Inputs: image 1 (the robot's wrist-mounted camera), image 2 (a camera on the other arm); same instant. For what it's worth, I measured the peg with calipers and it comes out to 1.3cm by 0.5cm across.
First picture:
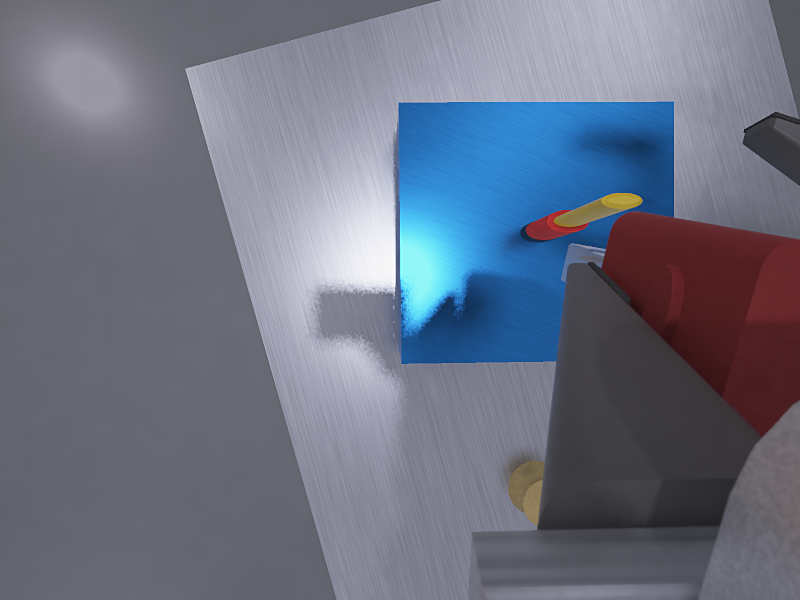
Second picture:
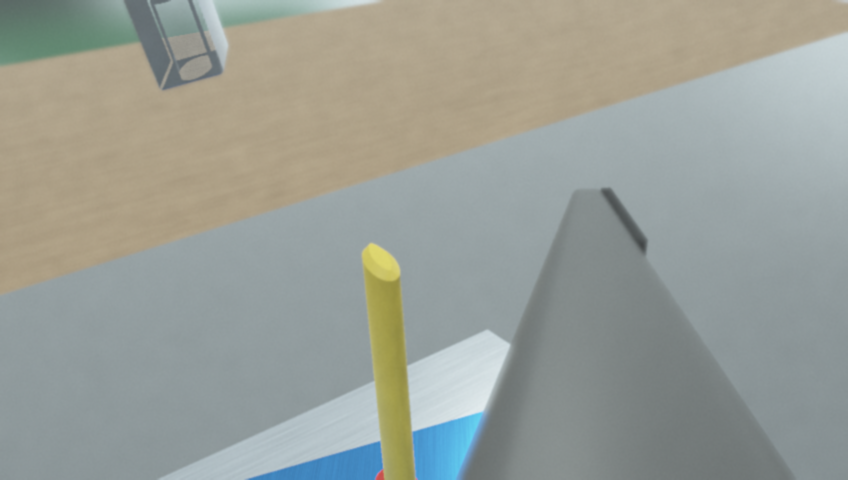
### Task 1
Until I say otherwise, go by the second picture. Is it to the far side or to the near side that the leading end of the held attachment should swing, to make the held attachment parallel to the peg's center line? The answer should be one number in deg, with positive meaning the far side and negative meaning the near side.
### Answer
-1
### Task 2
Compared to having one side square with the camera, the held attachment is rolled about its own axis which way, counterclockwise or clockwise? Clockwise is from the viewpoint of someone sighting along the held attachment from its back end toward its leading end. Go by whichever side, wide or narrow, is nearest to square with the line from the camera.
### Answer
Clockwise
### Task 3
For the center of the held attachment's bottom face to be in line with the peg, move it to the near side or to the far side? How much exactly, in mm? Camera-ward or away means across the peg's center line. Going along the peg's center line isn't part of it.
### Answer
Near side, 16.0 mm
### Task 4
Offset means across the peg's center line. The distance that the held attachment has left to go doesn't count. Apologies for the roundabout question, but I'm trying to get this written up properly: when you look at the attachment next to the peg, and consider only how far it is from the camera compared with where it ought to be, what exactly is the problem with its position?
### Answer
It's too far from the camera
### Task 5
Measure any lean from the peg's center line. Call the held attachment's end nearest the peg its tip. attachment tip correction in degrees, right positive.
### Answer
-10
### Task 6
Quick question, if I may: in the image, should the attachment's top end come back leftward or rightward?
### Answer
It should come back 10° rightward.
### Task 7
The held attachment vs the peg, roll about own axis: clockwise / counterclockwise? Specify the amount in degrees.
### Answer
Clockwise, 10°
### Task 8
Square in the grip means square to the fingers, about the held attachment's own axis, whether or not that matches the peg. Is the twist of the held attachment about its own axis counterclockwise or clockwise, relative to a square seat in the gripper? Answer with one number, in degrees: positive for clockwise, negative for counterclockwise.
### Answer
11
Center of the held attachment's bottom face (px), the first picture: (598, 267)
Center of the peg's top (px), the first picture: (623, 200)
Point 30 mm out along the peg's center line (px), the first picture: (674, 181)
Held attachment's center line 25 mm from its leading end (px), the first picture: (643, 283)
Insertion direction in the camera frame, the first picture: [-0.03, -0.02, 1.00]
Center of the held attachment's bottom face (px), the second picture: (196, 67)
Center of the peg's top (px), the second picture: (379, 256)
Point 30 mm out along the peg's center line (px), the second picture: (363, 72)
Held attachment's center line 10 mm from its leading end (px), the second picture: (172, 4)
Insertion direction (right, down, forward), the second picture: [0.05, 0.89, 0.44]
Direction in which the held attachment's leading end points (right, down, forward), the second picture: [0.22, 0.85, 0.49]
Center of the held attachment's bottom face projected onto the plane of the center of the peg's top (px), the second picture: (227, 235)
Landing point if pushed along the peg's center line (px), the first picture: (561, 271)
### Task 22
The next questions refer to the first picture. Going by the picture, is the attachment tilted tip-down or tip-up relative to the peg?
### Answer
tip-up
